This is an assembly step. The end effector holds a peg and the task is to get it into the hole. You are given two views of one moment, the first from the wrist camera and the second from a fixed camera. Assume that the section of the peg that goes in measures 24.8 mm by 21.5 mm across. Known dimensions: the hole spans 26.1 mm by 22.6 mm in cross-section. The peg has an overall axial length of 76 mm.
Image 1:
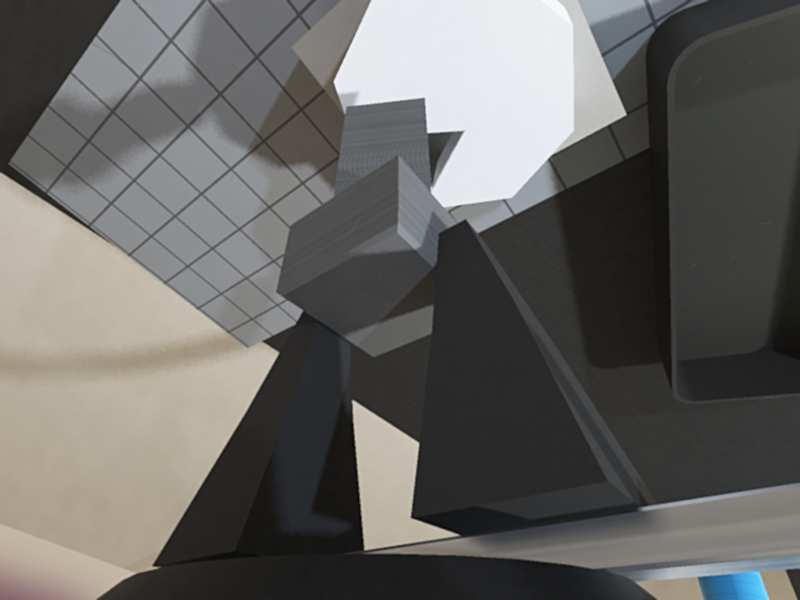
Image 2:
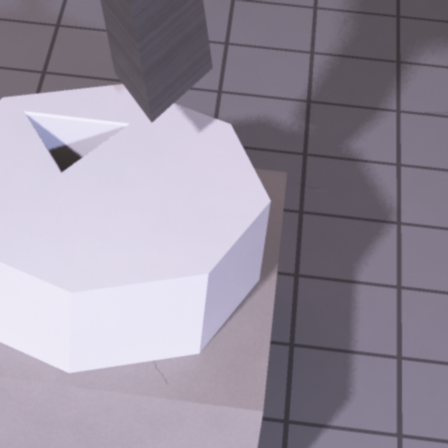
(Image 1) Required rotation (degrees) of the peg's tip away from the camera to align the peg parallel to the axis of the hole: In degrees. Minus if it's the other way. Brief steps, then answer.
If it were straight, the peg would be seen about 24° from end-on
It's seen about 30° from end-on
Its rear end leans 30 - 24 = 6° away from the camera, so its tip points towards the camera
Answer: 6
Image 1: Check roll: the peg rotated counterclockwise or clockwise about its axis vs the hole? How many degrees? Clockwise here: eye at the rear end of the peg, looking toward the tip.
Clockwise, 1°
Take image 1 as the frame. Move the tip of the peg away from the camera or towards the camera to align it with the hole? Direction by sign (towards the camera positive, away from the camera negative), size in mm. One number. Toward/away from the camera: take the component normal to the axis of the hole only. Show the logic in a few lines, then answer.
Image 1: tip at (388, 121), hole at (428, 153)
Image 2: tip at (160, 91), hole at (71, 135)
Let g be the gap along the axis, d the offset away from image 1's camera, and s the offset to the right in image 1
s ≈ -16.7 mm
In image 1 it looks -6.6 mm out along the axis: 0.44 g + 0.89 d + 0.09 s = -6.6
In image 2 it looks 11.4 mm out along the axis: 0.81 g + 0.52 d - 0.28 s = 11.4
Solving: g = 17.5 mm, d = -14.4 mm
Answer: -14.4
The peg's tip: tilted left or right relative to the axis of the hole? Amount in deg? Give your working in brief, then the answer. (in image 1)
Tip at (388, 121)
50 mm back along its center line: (385, 226)
If it were straight, that would be at (354, 202)
The difference has a component of 36.8 px right
At about 3.99 px/mm, that's 36.8 / 3.99 = 9.2 mm
Its rear end leans asin(9.2 / 50) = 11° that way, so its tip points left
Answer: Left, 11°
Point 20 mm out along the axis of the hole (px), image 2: (73, 69)
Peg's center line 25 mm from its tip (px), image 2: (145, 3)
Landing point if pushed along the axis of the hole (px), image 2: (155, 148)
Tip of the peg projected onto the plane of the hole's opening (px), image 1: (397, 101)
